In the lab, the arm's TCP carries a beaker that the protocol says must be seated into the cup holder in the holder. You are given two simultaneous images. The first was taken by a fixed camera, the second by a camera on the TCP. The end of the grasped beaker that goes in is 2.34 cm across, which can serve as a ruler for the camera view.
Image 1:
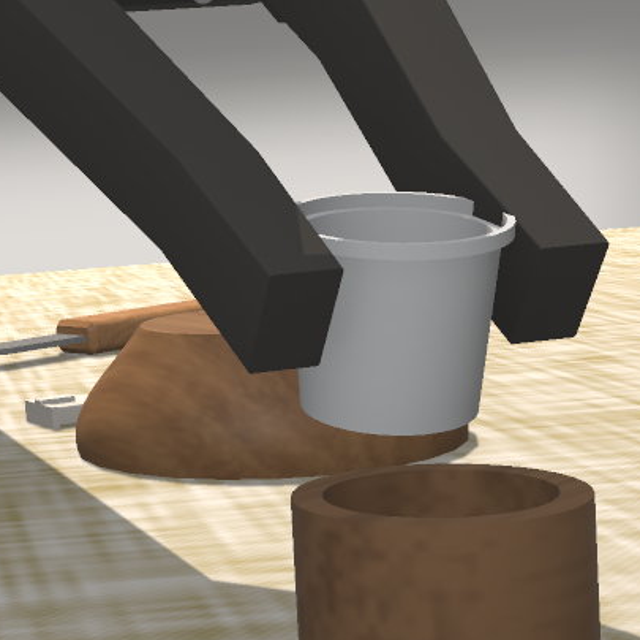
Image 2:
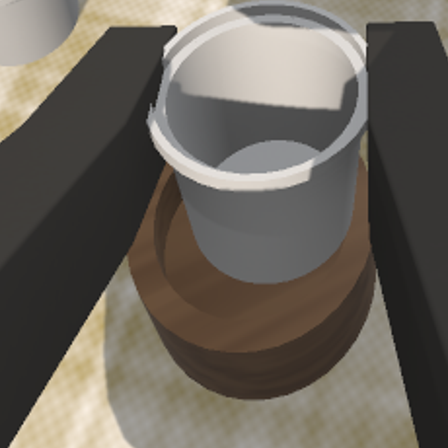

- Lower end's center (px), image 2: (273, 205)
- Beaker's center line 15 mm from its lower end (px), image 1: (391, 298)
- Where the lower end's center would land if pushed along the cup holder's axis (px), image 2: (279, 239)
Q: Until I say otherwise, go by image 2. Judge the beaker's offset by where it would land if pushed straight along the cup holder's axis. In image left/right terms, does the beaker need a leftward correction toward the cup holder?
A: Yes
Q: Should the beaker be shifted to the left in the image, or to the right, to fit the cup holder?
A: It should be shifted to the left.
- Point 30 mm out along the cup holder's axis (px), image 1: (428, 270)
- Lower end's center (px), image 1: (388, 405)
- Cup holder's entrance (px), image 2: (251, 213)
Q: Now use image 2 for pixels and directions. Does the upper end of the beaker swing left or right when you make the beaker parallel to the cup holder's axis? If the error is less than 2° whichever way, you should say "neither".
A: Left
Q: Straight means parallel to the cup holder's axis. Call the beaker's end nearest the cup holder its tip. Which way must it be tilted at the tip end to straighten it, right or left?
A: right
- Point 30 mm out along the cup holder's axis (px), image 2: (229, 117)
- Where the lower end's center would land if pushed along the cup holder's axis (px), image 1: (392, 490)
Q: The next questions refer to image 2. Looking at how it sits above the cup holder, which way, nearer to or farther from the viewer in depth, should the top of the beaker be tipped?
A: Toward the viewer
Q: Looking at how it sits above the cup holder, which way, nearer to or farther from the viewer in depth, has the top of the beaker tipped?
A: Away from the viewer
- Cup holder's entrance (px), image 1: (439, 492)
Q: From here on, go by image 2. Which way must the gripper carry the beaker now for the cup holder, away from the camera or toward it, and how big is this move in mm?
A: Away from the camera, 5.2 mm.
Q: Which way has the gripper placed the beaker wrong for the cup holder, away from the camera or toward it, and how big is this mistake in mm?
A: Toward the camera, 5.2 mm.
